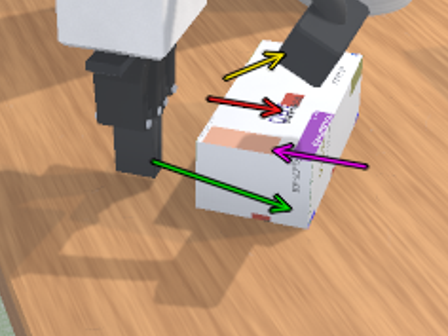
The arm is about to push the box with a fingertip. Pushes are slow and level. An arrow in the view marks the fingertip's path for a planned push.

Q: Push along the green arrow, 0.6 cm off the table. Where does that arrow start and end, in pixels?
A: From (153, 161) to (288, 208)

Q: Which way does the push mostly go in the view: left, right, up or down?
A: right

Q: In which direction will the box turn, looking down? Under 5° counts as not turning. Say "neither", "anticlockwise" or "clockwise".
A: anticlockwise
